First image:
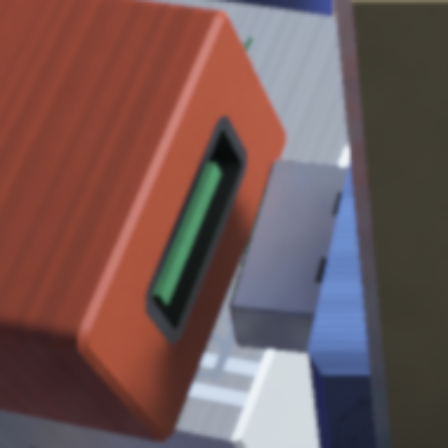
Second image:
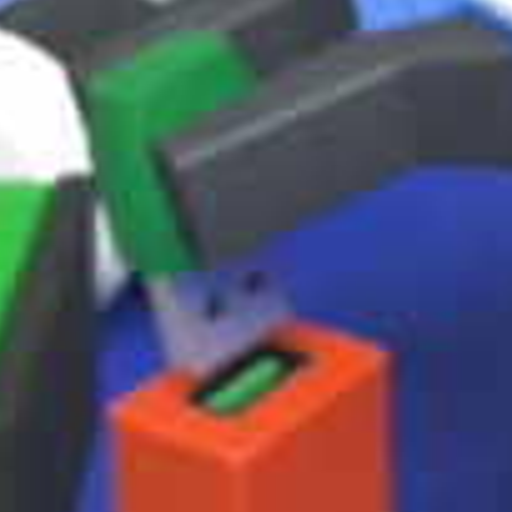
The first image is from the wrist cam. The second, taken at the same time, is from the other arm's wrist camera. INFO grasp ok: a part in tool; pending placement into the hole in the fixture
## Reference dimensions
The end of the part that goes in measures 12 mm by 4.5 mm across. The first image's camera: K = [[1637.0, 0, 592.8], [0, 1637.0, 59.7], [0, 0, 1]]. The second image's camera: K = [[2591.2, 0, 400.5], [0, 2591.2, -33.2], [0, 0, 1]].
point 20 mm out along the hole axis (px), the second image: (241,186)
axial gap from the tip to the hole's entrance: 3.3 mm
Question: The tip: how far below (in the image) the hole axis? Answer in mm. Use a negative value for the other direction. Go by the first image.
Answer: +0.8
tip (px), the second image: (232,341)
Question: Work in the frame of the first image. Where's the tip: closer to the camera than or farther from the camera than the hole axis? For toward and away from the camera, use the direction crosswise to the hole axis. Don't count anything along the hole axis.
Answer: farther
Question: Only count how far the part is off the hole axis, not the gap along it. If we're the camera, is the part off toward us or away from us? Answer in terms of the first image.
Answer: away from us
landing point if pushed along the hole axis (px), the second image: (233,372)
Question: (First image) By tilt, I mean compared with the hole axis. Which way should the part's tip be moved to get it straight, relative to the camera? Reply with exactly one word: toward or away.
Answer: away
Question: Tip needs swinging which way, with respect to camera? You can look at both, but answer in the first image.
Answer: Away from the camera.
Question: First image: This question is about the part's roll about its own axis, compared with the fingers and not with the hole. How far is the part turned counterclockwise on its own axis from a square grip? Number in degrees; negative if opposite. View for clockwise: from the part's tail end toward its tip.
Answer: +14
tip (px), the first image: (254,250)
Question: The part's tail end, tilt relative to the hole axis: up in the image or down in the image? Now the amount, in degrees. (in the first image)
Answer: up, 4°
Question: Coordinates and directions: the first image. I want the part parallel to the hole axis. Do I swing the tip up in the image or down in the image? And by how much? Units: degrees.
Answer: up, 4°
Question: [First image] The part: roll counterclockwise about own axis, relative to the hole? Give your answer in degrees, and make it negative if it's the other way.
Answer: -12
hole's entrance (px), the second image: (249,377)
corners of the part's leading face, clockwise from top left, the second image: (169,366), (263,305), (294,317), (199,379)
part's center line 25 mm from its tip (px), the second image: (170,108)
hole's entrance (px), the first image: (198,227)
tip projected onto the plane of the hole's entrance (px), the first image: (207,242)
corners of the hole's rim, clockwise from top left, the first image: (221,126), (242,163), (175,332), (150,298)
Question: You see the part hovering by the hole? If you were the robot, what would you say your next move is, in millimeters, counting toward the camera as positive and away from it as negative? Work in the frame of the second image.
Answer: +1.2 mm
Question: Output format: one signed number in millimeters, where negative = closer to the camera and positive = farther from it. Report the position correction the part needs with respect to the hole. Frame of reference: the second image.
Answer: -1.2
